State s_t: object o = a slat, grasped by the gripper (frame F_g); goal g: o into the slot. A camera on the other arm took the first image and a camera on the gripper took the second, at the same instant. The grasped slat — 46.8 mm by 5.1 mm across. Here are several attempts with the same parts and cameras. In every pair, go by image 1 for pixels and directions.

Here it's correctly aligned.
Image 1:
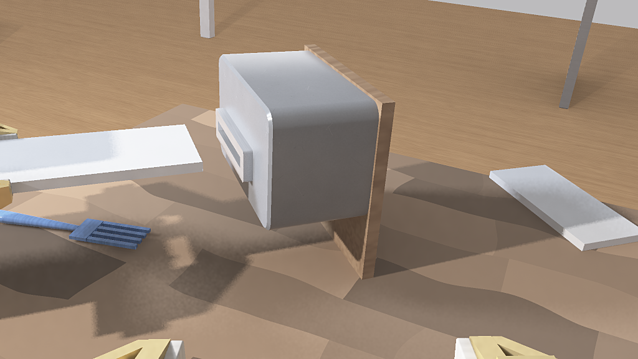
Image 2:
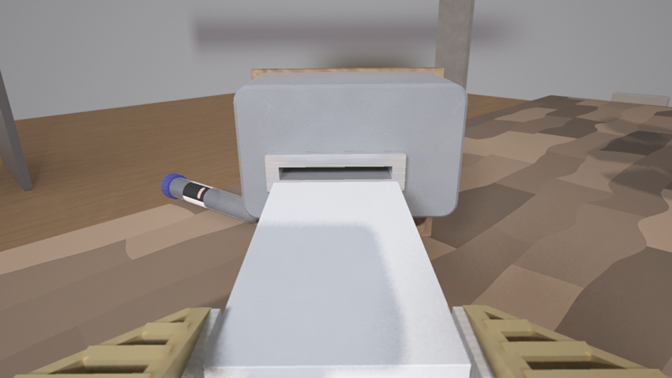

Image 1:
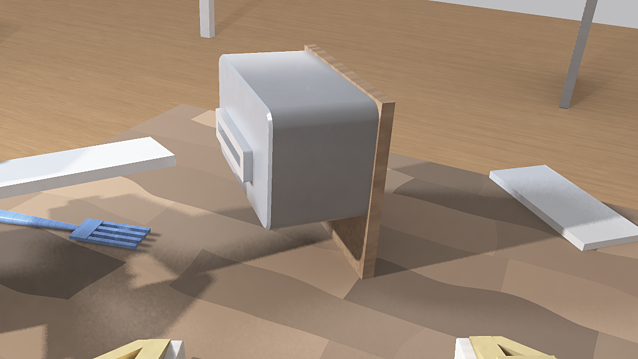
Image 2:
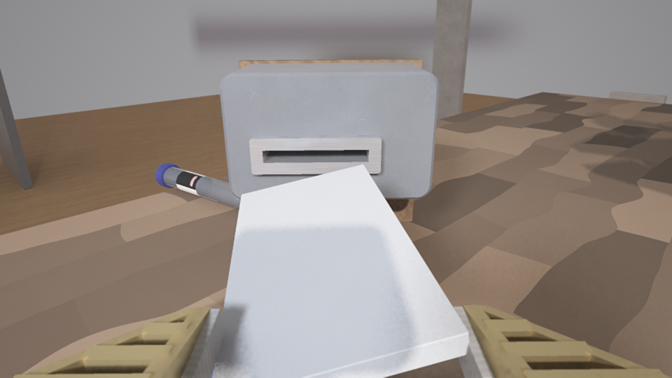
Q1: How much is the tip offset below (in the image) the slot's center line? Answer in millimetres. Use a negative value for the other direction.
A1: 0
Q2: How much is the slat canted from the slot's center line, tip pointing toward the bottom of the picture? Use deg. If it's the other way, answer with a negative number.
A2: -4.3
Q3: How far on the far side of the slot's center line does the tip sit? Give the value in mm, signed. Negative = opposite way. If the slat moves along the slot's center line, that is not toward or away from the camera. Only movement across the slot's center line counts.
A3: 3
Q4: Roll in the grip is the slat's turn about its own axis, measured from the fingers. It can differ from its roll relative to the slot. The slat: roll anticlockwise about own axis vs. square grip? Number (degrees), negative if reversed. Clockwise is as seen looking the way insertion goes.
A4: 11.4
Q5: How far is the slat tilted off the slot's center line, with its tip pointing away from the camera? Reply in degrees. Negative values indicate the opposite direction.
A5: 6.7
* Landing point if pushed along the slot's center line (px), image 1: [227, 143]
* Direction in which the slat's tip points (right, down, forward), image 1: [0.87, -0.20, 0.45]

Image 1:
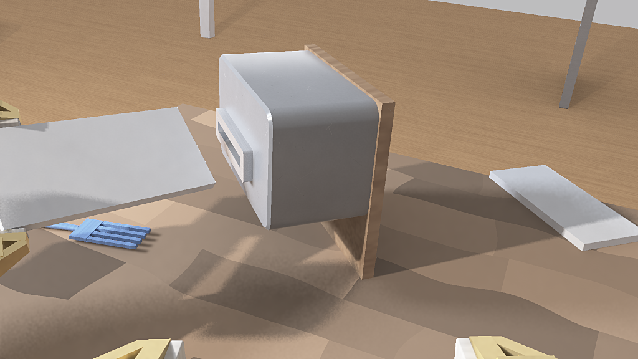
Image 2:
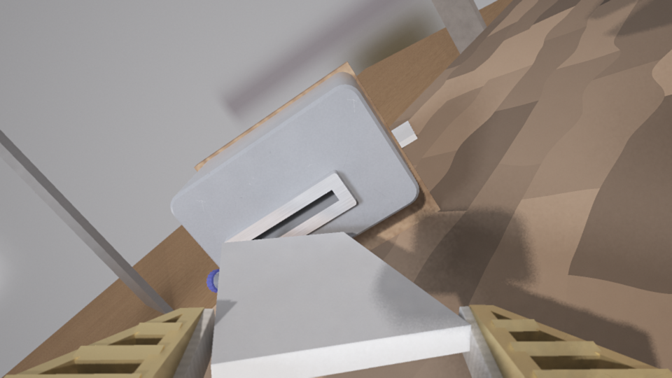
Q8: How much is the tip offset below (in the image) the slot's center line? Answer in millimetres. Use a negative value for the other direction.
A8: 0
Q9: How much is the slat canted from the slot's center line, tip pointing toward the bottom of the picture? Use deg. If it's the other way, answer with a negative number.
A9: -3.6
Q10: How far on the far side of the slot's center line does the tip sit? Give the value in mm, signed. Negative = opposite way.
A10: 0
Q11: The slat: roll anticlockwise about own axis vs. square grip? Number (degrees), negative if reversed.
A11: 1.9
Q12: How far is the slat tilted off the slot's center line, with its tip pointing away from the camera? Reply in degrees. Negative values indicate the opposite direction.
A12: 20.2
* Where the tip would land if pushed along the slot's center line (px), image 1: [228, 143]
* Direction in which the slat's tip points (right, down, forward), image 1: [0.74, -0.19, 0.64]
